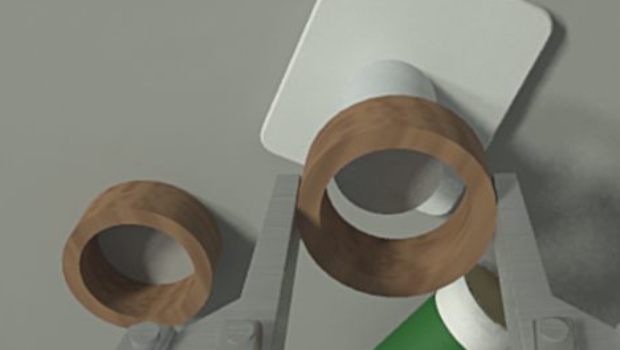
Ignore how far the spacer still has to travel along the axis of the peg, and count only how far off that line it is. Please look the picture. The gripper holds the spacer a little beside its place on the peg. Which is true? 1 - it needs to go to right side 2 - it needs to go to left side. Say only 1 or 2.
2
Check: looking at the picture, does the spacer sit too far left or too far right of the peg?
Too far right
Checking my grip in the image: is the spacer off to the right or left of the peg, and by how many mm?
Right, 2.0 mm
